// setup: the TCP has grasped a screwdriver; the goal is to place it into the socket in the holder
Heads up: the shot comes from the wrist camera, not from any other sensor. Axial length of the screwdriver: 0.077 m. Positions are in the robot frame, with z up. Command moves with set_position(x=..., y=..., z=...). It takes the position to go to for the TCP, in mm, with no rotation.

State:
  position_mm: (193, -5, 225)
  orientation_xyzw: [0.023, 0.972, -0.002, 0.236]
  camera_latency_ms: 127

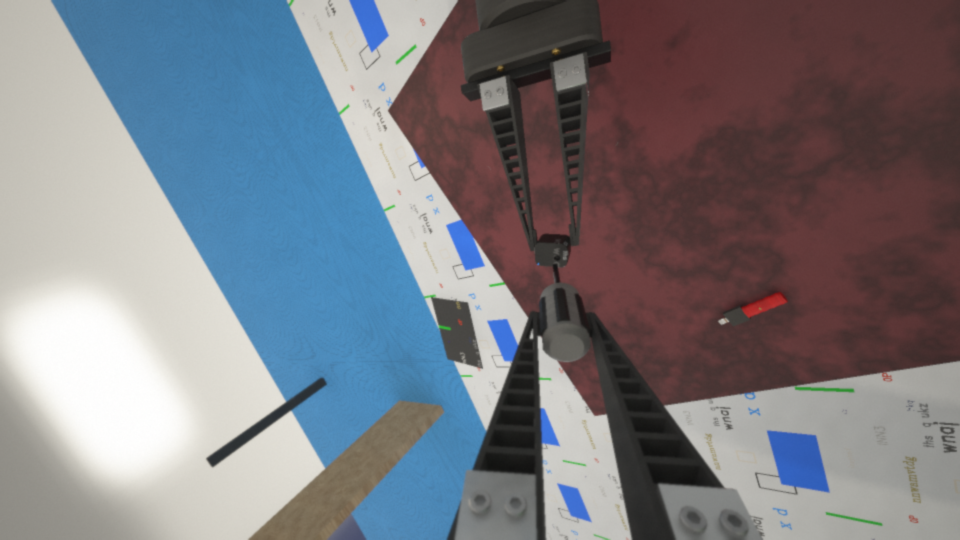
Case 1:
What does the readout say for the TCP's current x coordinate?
193 mm

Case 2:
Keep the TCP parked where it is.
set_position(x=193, y=-5, z=225)
